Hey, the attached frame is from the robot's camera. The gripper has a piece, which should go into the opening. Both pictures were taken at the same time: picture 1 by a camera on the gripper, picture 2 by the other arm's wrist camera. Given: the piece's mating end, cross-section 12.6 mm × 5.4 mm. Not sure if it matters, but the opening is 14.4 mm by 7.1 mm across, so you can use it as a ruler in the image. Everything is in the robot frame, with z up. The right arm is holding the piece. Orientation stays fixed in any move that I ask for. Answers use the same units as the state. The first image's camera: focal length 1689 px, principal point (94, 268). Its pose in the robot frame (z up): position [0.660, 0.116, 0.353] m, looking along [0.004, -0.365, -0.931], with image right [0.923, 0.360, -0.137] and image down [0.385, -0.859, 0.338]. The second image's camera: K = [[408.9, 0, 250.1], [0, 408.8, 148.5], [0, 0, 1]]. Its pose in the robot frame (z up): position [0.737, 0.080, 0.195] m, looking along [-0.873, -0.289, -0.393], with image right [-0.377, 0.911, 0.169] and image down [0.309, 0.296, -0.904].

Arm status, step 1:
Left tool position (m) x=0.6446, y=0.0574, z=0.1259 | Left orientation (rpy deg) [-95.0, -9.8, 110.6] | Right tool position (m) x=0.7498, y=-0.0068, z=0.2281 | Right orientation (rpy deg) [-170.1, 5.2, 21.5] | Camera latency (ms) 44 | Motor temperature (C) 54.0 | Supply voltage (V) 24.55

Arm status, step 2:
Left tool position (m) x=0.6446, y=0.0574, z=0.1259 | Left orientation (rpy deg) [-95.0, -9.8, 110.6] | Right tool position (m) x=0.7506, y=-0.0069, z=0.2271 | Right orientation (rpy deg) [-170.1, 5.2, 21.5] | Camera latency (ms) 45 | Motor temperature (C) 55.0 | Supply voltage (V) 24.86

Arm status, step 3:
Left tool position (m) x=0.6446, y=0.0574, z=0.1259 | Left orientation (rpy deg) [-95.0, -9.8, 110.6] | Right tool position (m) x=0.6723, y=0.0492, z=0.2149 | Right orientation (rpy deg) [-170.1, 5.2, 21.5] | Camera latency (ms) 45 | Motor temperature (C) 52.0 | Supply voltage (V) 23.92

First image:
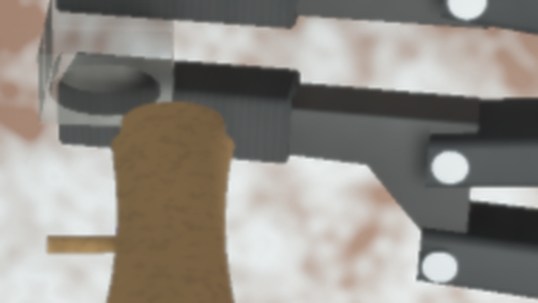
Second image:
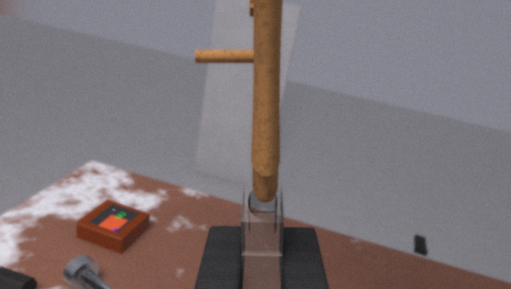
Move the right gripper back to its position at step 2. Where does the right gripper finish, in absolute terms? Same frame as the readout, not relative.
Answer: x=0.7506, y=-0.0069, z=0.2271
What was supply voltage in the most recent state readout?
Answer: 23.92 V
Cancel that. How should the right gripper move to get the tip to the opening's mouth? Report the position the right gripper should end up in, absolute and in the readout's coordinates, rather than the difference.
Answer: x=0.6630, y=0.0469, z=0.2058
